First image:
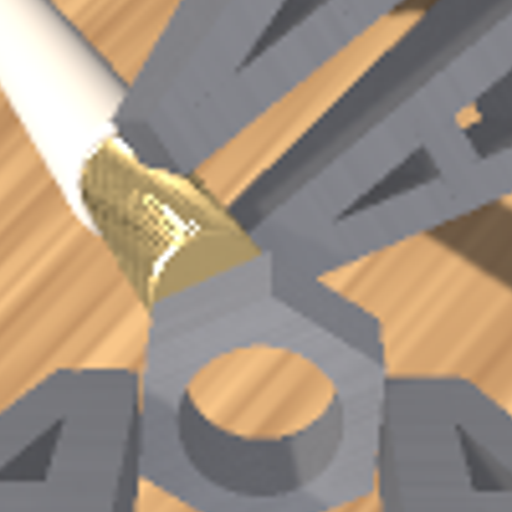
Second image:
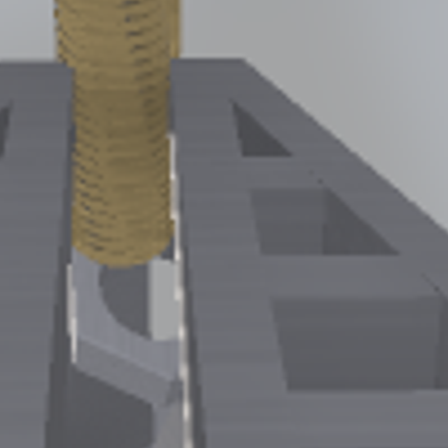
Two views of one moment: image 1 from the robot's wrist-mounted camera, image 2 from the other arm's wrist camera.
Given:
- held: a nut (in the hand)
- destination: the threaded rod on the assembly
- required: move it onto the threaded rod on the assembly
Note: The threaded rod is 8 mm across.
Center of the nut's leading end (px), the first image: [261, 368]
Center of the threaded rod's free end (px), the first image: [212, 292]
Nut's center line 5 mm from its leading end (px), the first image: [261, 407]
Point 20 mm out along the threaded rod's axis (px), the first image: [302, 414]
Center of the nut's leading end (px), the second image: [160, 279]
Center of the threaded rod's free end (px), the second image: [120, 223]
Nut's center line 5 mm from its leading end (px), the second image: [154, 304]
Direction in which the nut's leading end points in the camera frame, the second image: [0.07, -0.56, -0.82]
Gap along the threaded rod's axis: 7 mm
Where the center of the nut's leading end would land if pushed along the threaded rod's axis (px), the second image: [161, 221]
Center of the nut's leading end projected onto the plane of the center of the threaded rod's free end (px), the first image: [234, 330]
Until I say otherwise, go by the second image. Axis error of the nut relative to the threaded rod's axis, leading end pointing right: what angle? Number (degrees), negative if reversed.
4
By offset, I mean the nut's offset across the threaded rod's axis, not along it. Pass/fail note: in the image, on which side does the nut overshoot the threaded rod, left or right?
Right
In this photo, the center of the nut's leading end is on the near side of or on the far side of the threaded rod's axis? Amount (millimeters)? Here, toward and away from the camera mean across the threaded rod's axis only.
0 mm
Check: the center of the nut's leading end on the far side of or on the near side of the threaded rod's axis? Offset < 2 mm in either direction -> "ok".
ok
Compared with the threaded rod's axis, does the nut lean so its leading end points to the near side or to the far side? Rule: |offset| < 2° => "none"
Near side
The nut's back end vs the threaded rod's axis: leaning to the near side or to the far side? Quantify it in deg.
15° to the far side
